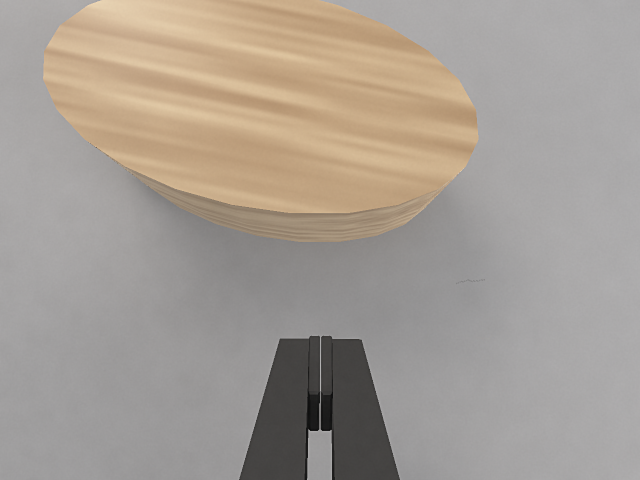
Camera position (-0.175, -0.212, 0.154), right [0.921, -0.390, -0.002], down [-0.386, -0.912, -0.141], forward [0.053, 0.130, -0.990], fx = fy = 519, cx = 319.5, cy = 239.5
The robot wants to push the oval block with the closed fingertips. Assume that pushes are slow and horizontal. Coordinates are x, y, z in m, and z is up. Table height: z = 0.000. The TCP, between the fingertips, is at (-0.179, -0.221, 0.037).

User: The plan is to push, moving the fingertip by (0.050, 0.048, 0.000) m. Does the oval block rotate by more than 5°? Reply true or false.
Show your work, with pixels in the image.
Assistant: The push goes from (320, 354) to (434, 82).
In the image, it goes mostly up.
The center of mass is at (268, 130). Projected to the push's height, it's at (262, 109).
The push's line passes right of the center of mass.
Pushing up, right of the center of mass, turns it counterclockwise.
Answer: true
